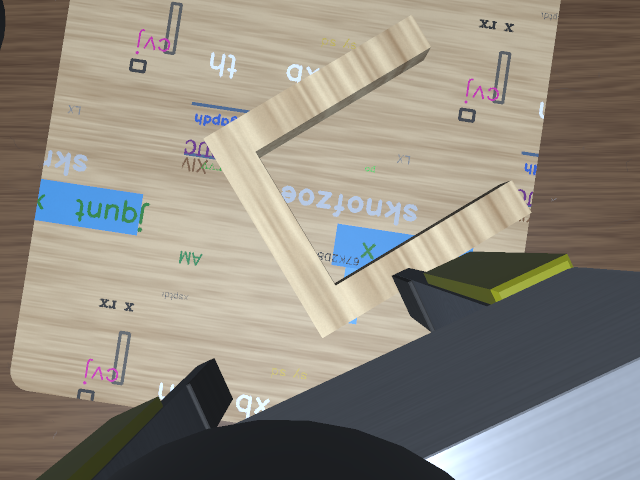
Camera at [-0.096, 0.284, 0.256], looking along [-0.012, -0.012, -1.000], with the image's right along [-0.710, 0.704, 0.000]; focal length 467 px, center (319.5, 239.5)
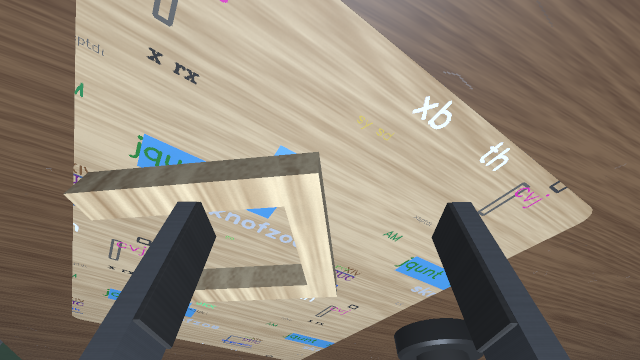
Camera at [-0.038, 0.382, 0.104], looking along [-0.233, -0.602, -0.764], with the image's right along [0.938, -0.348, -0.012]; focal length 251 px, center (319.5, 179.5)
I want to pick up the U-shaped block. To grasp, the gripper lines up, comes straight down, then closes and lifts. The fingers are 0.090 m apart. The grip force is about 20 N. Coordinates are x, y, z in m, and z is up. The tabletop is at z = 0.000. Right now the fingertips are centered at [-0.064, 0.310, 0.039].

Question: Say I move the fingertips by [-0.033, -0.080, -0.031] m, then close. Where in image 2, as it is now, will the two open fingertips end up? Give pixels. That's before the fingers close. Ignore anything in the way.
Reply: [254, 267] and [381, 267]

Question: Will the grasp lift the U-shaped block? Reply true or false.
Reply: true

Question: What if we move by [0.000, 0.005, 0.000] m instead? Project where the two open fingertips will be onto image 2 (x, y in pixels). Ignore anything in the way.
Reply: [201, 211] and [437, 212]

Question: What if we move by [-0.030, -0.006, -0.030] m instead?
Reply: [189, 195] and [359, 196]
